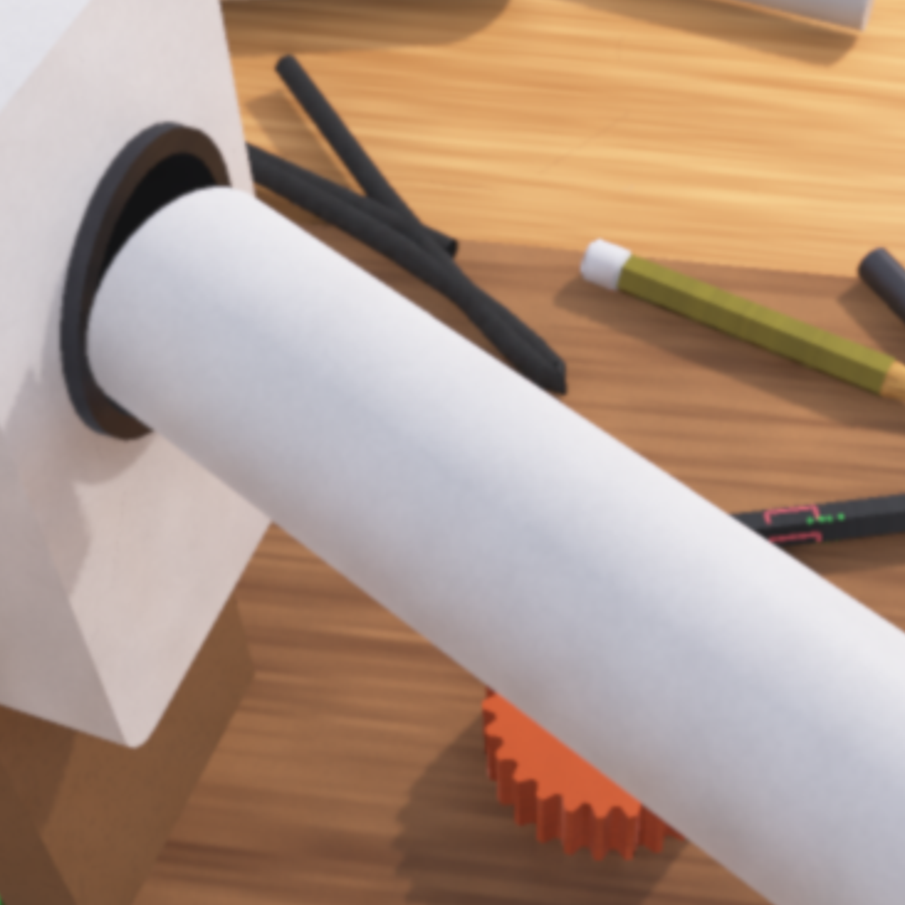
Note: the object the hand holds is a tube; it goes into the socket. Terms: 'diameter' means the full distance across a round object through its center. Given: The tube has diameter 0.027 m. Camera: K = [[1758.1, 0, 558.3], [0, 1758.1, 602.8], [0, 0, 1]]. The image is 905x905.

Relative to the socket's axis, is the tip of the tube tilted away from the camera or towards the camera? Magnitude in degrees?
away, 14°
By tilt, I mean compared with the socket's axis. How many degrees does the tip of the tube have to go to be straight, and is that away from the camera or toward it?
14°, toward the camera
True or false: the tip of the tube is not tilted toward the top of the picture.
False
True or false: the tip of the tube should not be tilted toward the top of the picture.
True
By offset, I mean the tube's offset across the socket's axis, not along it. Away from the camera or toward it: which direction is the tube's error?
Toward the camera.
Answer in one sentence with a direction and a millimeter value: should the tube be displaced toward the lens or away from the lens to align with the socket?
It should be displaced 4.3 mm away from the lens.
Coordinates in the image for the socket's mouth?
[162, 286]
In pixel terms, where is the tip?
[185, 300]
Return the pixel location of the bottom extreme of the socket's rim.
[130, 416]
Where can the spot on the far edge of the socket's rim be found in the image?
[215, 301]
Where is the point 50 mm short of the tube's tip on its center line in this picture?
[523, 541]
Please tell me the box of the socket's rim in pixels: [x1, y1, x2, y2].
[92, 152, 224, 416]
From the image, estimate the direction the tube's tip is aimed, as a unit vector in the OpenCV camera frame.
[-0.75, -0.55, 0.37]
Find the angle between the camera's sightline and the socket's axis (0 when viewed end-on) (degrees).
64°
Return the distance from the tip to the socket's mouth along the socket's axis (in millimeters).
5.1 mm
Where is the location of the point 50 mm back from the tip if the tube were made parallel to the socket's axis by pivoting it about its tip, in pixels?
[615, 419]
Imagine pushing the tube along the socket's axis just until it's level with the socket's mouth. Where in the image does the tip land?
[144, 288]
